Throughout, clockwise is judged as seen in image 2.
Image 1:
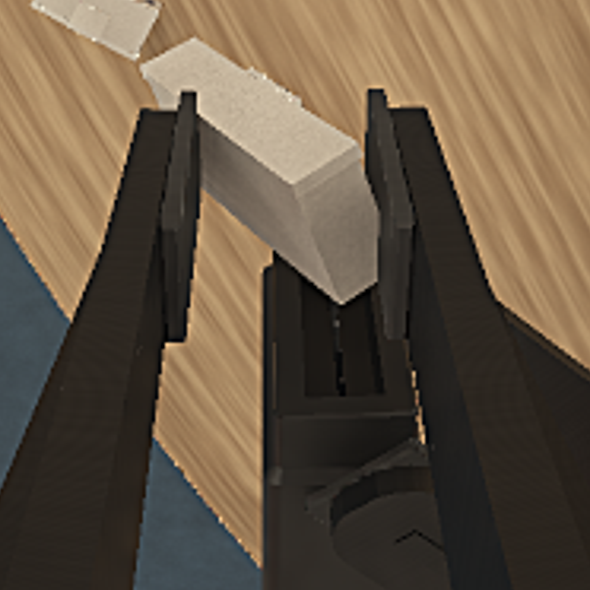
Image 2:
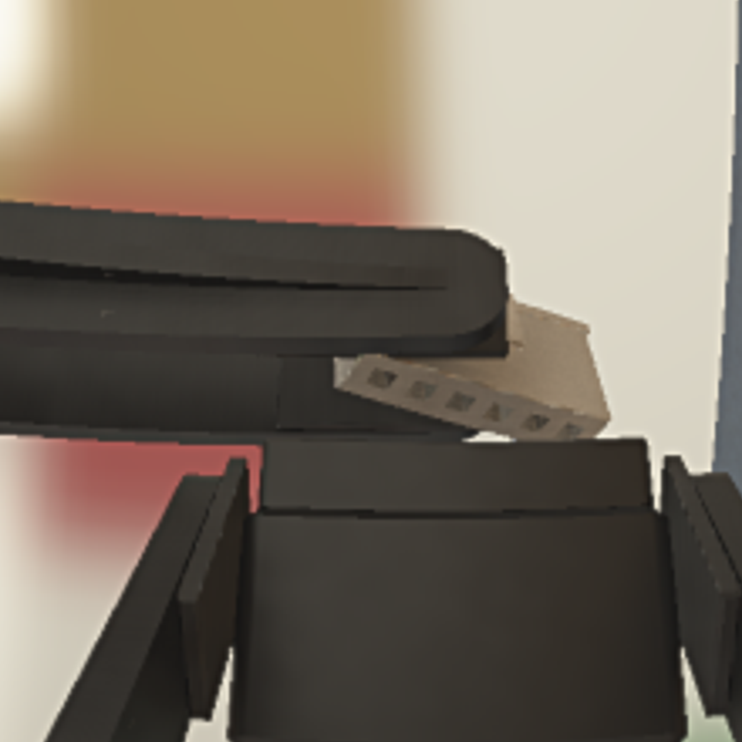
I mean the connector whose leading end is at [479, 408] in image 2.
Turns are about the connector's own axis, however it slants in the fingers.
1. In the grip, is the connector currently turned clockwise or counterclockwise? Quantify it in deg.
Clockwise, 31 deg
